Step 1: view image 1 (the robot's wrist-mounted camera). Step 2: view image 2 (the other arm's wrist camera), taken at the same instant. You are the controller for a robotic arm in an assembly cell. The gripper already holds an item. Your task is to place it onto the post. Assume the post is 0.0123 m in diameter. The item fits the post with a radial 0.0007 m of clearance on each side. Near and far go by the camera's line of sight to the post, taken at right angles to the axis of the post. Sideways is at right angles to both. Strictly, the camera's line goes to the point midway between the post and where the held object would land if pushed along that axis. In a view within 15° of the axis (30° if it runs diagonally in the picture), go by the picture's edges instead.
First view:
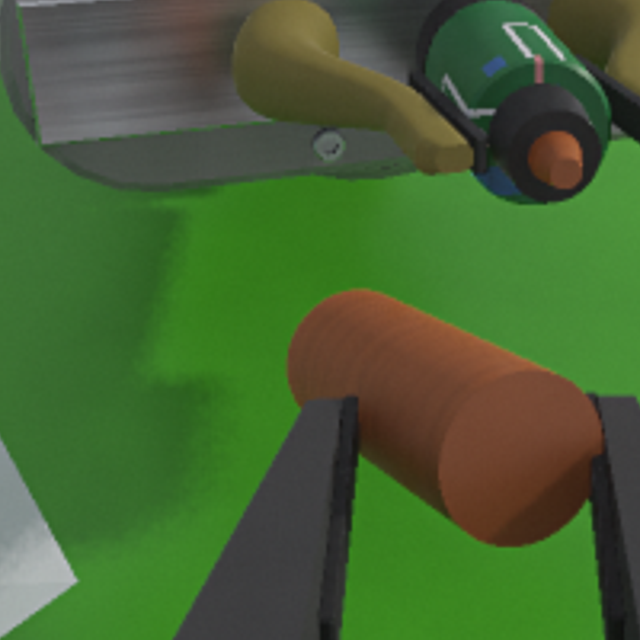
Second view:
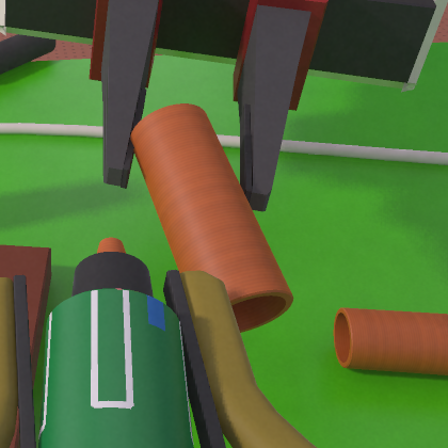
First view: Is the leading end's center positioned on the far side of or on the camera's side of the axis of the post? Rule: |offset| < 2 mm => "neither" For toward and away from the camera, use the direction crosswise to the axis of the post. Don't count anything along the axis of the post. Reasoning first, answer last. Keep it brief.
The first view: leading end at [354, 361], post at [566, 173]
The second view: leading end at [247, 314], post at [111, 245]
Let g be the gap along the axis, d the offset away from the first view's camera, and s the offset to the right in the first view
s ≈ -30.2 mm
In the first view it looks 3.0 mm out along the axis: 0.39 g + 0.9 d + 0.21 s = 3.0
In the second view it looks -11.8 mm out along the axis: 0.76 g - 0.59 d + 0.29 s = -11.8
Solving: g = 3.0 mm, d = 9.1 mm
Answer: Far side
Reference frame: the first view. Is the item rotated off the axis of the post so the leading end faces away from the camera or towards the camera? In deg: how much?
5 deg away
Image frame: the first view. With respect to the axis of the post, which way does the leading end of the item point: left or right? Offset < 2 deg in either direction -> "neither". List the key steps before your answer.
Leading end at [354, 361]
30 mm back along its center line: [468, 427]
If it were straight, that would be at [387, 495]
The difference has a component of 100.7 px right
At about 10.38 px/mm, that's 100.7 / 10.38 = 9.7 mm
Its tail end leans asin(9.7 / 30) = 19° that way, so its leading end points left
Answer: Left
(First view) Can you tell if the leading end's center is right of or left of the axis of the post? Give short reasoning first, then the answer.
Leading end at [354, 361], post at [566, 173]
Gap along the axis ≈ 3.1 mm
Pushed straight on, it lands at [352, 349]
Its miss has a component of 266.9 px left
Scale that way ≈ 8.85 px/mm
Offset = 266.9 / 8.85 = 30.2 mm
Answer: Left
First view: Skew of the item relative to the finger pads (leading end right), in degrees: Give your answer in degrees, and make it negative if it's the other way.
-26
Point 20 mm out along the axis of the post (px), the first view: [611, 238]
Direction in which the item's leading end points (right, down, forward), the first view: [-0.42, -0.26, 0.87]
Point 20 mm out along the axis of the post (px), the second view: [109, 157]
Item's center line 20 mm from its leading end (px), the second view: [205, 217]
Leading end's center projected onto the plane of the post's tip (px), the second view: [250, 330]
